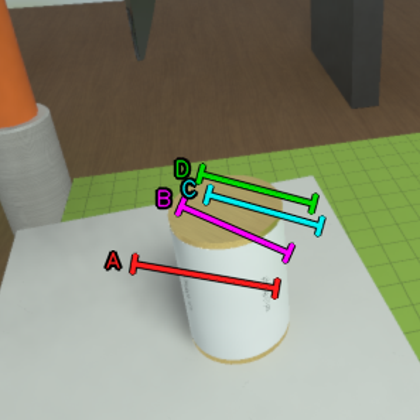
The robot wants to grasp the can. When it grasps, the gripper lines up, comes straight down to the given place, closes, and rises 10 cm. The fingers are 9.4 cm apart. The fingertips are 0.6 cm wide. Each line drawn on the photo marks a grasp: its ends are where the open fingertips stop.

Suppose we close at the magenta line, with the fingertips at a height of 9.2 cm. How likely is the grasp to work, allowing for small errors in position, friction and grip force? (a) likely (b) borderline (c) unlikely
a
